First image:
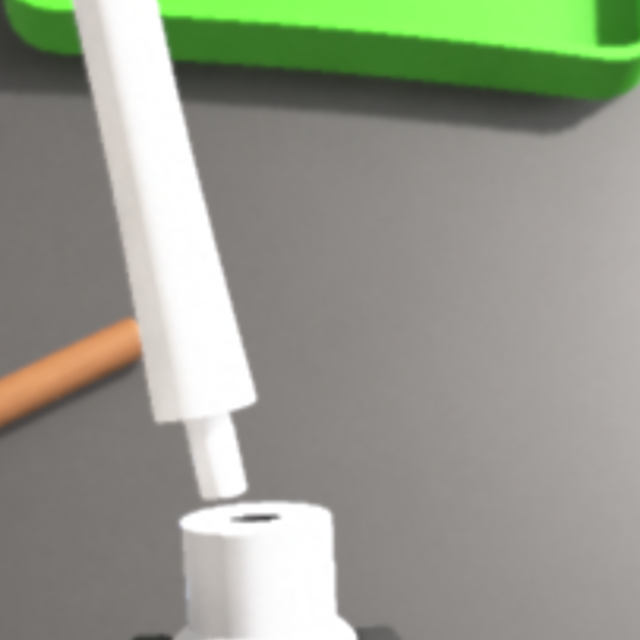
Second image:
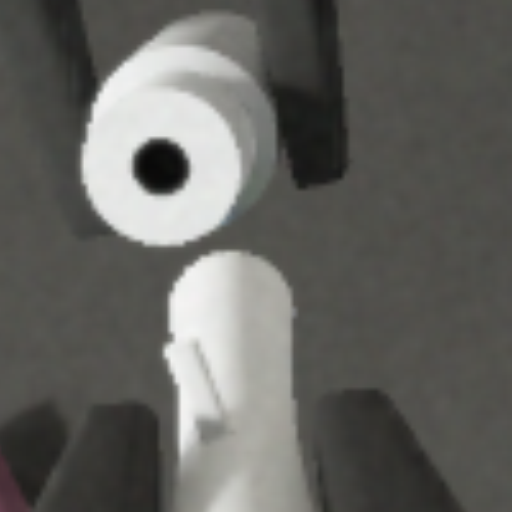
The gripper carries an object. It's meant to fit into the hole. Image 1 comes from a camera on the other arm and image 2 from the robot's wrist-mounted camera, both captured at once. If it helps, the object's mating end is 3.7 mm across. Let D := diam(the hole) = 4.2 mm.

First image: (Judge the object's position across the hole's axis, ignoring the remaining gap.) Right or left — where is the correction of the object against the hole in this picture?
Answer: Right
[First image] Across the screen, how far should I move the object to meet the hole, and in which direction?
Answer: 2 mm to the right
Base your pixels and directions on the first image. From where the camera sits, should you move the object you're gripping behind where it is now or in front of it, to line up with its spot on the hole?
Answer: In front
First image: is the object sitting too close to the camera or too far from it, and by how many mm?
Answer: too far from the camera, 10 mm
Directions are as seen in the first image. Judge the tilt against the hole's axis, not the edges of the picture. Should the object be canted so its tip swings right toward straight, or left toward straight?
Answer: Left
